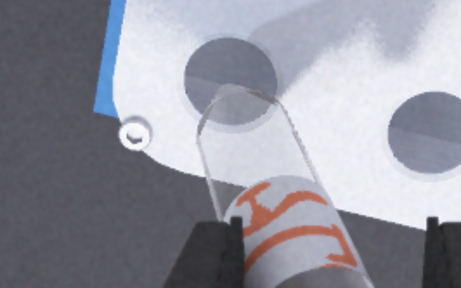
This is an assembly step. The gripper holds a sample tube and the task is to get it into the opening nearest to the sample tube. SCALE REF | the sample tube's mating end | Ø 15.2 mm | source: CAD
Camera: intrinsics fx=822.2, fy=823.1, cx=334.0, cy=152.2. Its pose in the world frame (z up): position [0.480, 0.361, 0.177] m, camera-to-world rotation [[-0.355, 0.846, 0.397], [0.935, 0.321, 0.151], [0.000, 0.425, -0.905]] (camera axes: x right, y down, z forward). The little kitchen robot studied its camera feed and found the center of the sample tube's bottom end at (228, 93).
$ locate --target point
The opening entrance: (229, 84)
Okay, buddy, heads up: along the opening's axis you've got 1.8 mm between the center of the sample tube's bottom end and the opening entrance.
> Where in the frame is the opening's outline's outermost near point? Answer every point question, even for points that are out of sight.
(243, 41)
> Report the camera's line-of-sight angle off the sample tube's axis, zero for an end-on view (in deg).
30
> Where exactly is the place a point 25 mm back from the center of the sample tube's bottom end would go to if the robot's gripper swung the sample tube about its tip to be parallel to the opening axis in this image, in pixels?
(208, 156)
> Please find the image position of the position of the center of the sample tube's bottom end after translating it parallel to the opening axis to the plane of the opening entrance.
(229, 89)
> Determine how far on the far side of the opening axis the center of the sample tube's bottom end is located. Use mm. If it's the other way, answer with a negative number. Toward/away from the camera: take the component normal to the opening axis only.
+0.9
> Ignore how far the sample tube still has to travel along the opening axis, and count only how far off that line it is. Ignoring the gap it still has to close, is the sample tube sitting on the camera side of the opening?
No
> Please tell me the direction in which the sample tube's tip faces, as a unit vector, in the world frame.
[-0.02, -0.31, -0.95]
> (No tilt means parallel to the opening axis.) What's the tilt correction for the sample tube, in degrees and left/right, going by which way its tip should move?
18° right
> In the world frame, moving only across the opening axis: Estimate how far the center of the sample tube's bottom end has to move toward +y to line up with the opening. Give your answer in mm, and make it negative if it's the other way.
-0.3
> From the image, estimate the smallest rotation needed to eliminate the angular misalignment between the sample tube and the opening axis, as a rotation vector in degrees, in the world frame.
[18, -1, 0]
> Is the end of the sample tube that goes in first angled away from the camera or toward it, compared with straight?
toward
